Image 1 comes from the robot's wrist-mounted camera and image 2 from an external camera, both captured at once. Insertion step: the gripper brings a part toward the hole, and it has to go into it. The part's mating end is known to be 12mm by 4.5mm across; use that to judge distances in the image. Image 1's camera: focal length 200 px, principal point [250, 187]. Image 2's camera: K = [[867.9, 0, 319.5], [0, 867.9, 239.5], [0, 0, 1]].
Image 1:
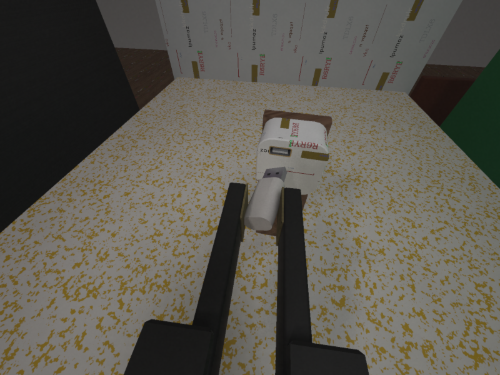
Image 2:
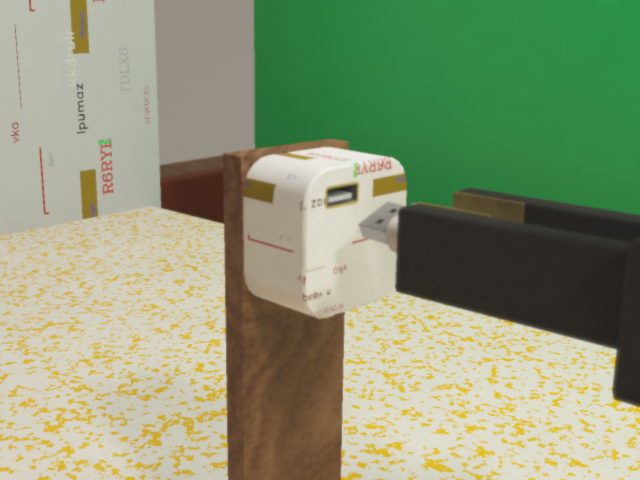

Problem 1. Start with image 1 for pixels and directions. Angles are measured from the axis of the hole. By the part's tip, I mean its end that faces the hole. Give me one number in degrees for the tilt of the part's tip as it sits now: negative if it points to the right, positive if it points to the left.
-7°
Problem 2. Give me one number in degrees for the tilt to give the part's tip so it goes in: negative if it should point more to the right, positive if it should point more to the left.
+7°
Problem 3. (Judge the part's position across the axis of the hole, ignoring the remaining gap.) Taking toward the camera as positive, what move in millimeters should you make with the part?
4.6 mm
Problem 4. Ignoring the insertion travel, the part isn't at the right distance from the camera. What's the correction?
Bring it closer to the camera.
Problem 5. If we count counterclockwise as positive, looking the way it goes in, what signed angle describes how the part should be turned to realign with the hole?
-25°
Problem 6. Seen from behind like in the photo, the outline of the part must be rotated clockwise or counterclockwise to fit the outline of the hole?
clockwise
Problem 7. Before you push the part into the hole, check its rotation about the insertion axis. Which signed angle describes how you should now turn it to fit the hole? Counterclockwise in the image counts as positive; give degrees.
-25°
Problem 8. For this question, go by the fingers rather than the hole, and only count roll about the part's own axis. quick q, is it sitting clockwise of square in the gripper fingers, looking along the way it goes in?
no
